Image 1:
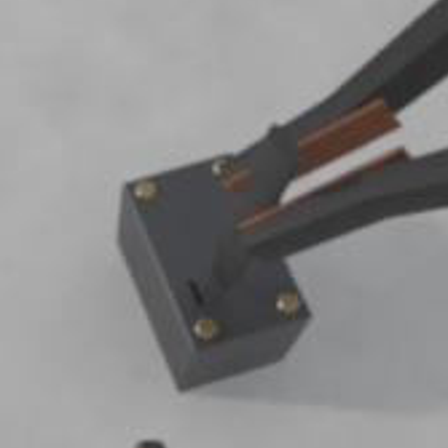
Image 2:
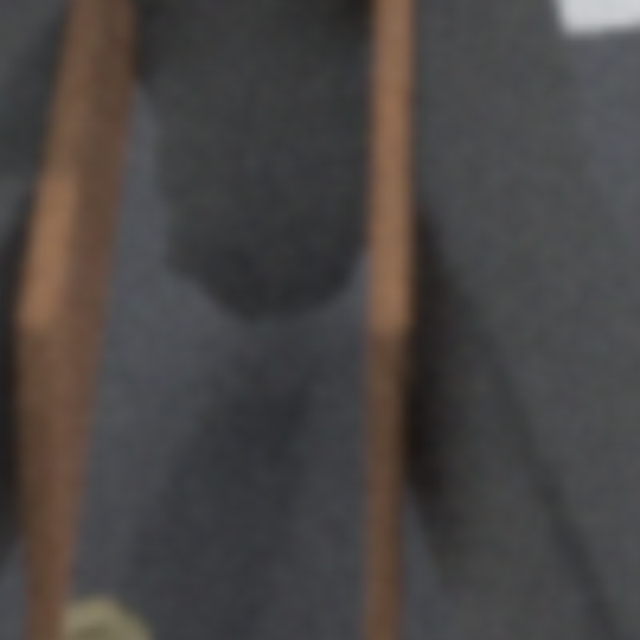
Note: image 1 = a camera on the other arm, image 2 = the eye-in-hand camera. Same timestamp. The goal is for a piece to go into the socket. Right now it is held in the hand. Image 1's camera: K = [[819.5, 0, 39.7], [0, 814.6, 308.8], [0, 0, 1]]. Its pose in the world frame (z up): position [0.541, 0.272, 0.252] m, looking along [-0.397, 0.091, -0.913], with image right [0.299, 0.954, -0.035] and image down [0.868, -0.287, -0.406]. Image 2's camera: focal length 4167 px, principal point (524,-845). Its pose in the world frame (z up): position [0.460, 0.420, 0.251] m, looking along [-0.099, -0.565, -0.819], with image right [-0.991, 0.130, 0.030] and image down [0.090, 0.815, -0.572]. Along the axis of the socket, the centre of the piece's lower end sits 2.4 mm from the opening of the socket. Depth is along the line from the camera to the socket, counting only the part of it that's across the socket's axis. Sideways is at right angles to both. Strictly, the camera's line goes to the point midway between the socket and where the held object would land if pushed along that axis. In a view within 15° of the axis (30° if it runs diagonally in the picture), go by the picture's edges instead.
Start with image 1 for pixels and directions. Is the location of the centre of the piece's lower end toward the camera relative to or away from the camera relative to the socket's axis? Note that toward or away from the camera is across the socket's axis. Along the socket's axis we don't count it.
away
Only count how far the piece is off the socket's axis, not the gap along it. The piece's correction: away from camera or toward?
Toward the camera.
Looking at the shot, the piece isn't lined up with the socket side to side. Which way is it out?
Right
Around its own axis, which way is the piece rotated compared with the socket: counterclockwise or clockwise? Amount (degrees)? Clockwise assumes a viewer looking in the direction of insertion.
7° counterclockwise
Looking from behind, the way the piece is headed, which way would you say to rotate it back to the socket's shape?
Clockwise.
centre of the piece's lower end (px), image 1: (220,282)
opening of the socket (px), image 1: (197,292)
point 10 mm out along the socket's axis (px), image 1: (202,277)
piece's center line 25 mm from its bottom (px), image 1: (239,241)
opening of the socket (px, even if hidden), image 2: (278,196)
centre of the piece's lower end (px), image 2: (289,303)
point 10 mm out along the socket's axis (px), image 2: (274,125)
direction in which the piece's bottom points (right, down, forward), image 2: [-0.01, 0.55, 0.83]
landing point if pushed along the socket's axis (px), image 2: (290,319)
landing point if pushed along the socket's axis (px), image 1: (218,286)
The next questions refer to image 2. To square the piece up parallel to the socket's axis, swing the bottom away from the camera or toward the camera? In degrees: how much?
1° toward
